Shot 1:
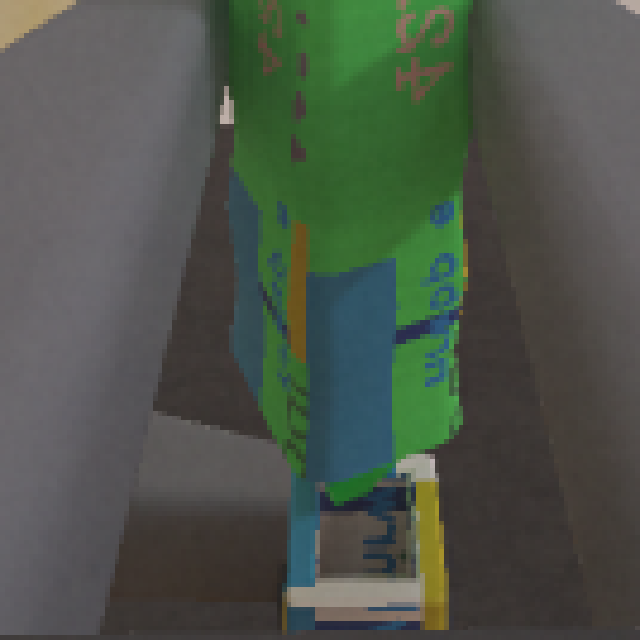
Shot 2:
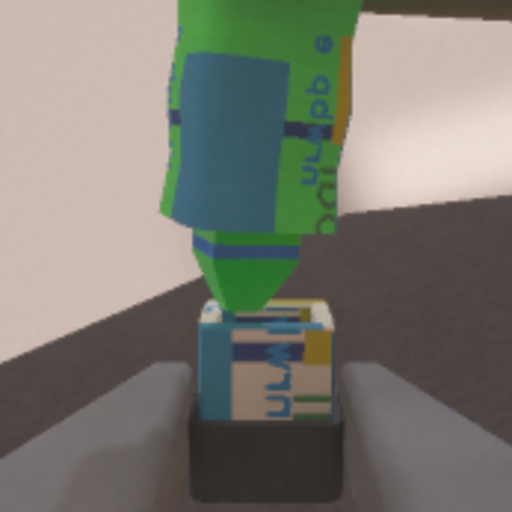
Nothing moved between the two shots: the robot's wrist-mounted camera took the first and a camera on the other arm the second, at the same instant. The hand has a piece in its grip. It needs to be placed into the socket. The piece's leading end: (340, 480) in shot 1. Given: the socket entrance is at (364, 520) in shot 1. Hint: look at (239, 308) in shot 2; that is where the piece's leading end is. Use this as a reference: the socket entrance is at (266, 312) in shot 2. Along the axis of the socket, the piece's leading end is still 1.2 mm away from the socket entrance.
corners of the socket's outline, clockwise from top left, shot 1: (318, 471), (408, 470), (416, 575), (315, 576)
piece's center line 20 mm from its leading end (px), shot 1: (342, 303)
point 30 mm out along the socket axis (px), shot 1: (364, 222)
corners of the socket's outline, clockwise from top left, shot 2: (222, 304), (310, 304), (314, 321), (218, 321)
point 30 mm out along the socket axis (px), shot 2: (266, 87)
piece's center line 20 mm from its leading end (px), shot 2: (253, 158)
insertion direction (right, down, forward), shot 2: [0.00, 0.98, 0.22]
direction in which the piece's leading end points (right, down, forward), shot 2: [-0.10, 0.97, 0.21]
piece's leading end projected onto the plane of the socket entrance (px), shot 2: (239, 317)
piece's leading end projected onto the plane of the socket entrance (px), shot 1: (340, 491)

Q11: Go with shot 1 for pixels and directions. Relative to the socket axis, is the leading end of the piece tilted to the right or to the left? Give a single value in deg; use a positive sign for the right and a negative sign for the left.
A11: -1

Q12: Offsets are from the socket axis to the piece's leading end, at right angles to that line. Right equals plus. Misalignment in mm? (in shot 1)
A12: -2.3 mm

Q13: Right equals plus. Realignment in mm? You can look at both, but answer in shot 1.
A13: 2.3 mm

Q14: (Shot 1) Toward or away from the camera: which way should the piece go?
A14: Toward the camera

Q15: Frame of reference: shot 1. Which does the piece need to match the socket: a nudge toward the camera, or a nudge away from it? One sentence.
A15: It needs a nudge toward the camera.

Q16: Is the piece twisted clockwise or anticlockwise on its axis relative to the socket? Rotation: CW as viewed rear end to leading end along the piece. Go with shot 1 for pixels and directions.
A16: anticlockwise

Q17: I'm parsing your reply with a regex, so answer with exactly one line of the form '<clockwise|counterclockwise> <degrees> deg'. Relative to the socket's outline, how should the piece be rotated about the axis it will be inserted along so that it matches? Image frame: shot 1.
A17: clockwise 24 deg

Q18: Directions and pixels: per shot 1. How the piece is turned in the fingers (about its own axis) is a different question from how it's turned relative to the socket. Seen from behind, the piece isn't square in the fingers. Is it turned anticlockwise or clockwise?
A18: anticlockwise

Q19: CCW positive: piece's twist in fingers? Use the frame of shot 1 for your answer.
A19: +24°

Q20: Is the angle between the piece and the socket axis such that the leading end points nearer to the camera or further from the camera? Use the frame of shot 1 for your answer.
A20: further

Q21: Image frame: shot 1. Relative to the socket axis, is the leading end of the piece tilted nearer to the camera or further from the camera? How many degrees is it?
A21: 6° further

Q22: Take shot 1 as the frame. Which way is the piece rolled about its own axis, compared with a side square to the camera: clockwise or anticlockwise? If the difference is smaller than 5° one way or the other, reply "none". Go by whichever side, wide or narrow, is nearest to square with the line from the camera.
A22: anticlockwise

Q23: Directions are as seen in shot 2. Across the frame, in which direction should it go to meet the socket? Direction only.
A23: right
